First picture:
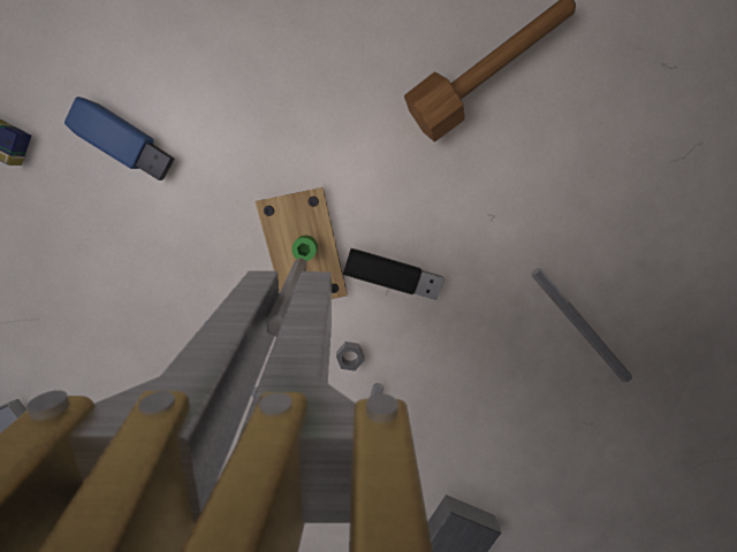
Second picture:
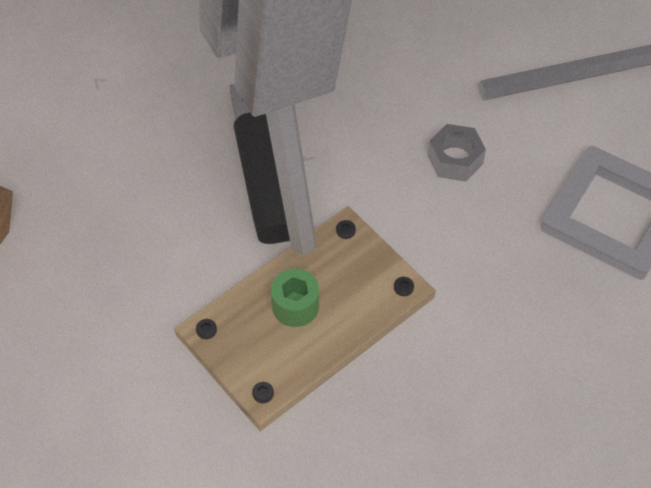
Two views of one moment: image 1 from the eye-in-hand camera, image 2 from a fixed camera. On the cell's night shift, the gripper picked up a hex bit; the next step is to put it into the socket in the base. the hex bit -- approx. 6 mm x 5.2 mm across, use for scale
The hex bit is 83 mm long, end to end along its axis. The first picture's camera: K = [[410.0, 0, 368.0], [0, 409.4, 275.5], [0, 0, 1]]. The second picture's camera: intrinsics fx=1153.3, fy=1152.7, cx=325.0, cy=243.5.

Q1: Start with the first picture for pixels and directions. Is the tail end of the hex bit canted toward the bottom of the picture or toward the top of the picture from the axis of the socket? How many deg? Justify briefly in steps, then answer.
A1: Tip at x=300, y=264
50 mm back along its center line: x=290, y=292
If it were straight, that would be at x=278, y=301
The difference has a component of 8.4 px toward the top of the picture
At about 3.06 px/mm, that's 8.4 / 3.06 = 2.7 mm
Its tail end leans asin(2.7 / 50) = 3° that way, so its tip points toward the bottom of the picture
Final answer: up, 3 deg

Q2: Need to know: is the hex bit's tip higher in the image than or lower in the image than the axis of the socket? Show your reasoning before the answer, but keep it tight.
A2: Tip at x=300, y=264, socket at x=303, y=249
Gap along the axis ≈ 16.0 mm
Pushed straight in, it lands at x=305, y=256
Its miss has a component of 6.5 px toward the bottom of the picture
Scale that way ≈ 2.1 px/mm
Offset = 6.5 / 2.1 = 3.1 mm
Final answer: lower

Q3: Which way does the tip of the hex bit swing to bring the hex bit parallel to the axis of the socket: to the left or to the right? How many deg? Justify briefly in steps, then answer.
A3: Tip at x=300, y=264
50 mm back along its center line: x=290, y=292
If it were straight, that would be at x=278, y=301
The difference has a component of 12.8 px to the right
At about 3.23 px/mm, that's 12.8 / 3.23 = 4.0 mm
Its tail end leans asin(4.0 / 50) = 5° that way, so its tip points to the left
Final answer: right, 5 deg

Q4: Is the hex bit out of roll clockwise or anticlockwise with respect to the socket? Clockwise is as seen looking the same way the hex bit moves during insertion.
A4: clockwise
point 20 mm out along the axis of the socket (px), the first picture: x=297, y=259
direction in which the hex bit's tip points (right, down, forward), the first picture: [-0.10, -0.20, 0.97]
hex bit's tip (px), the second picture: x=304, y=244
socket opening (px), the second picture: x=294, y=289
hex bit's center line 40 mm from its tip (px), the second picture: x=283, y=128
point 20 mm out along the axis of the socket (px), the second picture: x=293, y=243
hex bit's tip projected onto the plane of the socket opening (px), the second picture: x=304, y=281
